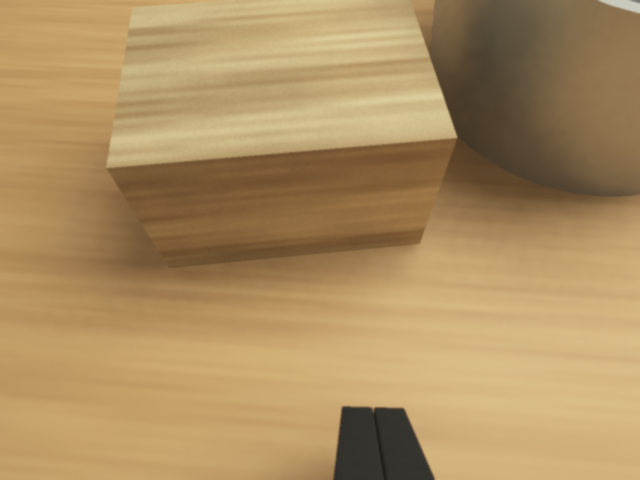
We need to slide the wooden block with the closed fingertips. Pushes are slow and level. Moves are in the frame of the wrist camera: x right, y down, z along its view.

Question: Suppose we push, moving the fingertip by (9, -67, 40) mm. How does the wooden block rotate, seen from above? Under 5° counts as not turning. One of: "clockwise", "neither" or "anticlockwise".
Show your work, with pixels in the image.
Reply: The push goes from (371, 440) to (386, 160).
In the image, it goes mostly up.
The center of mass is at (284, 132). Projected to the push's height, it's at (286, 150).
The push's line passes right of the center of mass.
Pushing up, right of the center of mass, turns it counterclockwise.
Answer: anticlockwise
